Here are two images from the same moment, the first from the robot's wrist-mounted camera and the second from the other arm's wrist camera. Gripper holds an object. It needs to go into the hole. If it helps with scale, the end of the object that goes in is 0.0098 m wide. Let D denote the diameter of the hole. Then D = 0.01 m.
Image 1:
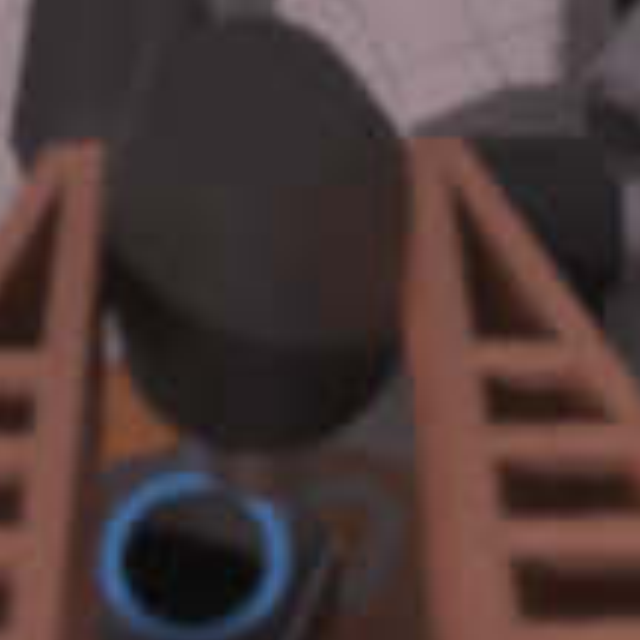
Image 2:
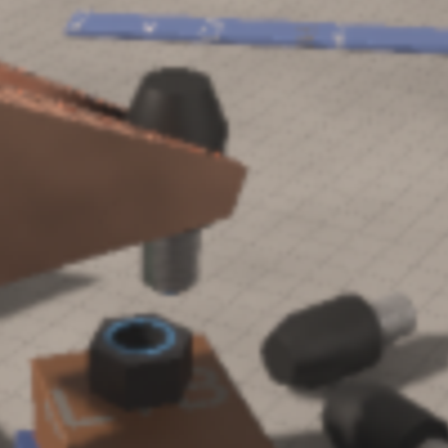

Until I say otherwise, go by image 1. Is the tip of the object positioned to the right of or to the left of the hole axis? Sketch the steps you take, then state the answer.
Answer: Lower end at (262, 441), hole at (194, 557)
Gap along the axis ≈ 11.2 mm
Pushed straight in, it lands at (270, 521)
Its miss has a component of 80.1 px right
Scale that way ≈ 15.17 px/mm
Offset = 80.1 / 15.17 = 5.3 mm
=> right

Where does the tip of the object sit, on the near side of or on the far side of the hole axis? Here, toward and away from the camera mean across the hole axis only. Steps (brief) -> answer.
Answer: Image 1: lower end at (262, 441), hole at (194, 557)
Image 2: lower end at (169, 285), hole at (140, 336)
Let g be the gap along the axis, d the offset away from image 1's camera, and s the offset to the right in image 1
s ≈ 5.3 mm
In image 1 it looks 6.3 mm out along the axis: 0.43 g + 0.9 d - 0.03 s = 6.3
In image 2 it looks 8.6 mm out along the axis: 0.87 g + 0.35 d - 0.35 s = 8.6
Solving: g = 11.3 mm, d = 1.8 mm
=> far side

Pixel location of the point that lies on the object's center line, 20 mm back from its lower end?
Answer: (257, 269)

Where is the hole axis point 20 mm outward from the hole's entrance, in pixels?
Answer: (170, 410)

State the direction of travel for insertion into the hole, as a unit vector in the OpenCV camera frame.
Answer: [0.04, 0.54, 0.84]

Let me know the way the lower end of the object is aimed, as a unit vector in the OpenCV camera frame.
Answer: [0.01, 0.54, 0.84]

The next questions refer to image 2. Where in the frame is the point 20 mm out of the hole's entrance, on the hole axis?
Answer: (139, 231)

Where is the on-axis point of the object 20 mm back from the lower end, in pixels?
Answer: (173, 175)

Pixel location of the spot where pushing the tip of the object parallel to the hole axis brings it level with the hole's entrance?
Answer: (169, 343)

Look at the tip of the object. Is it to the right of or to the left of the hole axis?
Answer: right

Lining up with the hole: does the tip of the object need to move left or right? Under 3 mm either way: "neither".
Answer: left
